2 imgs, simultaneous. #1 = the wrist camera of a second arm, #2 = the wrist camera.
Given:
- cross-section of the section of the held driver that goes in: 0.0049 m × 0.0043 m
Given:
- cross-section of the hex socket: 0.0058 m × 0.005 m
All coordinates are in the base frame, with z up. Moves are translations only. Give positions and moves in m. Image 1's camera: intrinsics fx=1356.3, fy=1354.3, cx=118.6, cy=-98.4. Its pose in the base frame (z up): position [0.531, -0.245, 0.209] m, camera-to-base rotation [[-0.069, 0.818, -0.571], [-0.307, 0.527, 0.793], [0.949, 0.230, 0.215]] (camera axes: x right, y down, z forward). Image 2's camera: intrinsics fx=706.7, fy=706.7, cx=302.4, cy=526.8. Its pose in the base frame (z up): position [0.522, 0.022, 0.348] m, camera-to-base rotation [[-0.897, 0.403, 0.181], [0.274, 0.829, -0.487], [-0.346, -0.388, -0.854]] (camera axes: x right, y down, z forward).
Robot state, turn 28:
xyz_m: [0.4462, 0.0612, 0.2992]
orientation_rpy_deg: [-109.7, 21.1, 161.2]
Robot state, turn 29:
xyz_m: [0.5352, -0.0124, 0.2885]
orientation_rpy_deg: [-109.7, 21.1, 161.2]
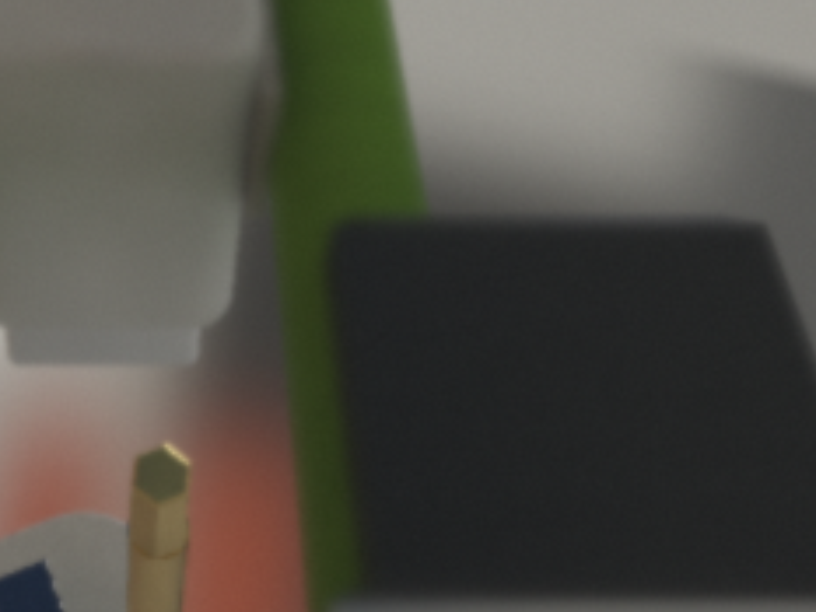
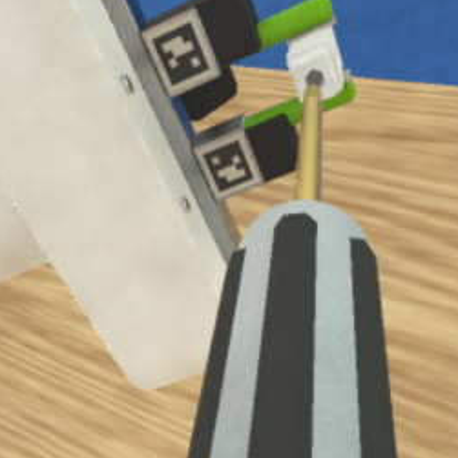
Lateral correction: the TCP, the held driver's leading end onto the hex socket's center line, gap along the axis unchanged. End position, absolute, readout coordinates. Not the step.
[0.5367, -0.0114, 0.2846]

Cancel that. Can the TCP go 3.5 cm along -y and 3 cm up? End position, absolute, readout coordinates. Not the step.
[0.5352, -0.0474, 0.3185]

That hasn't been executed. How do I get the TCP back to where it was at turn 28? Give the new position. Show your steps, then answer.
Now at [0.5352, -0.0124, 0.2885]
Move by [-0.0890, 0.0736, 0.0107]
x: 0.5352 - 0.0890 = 0.4462
y: -0.0124 + 0.0736 = 0.0612
z: 0.2885 + 0.0107 = 0.2992
So: [0.4462, 0.0612, 0.2992]
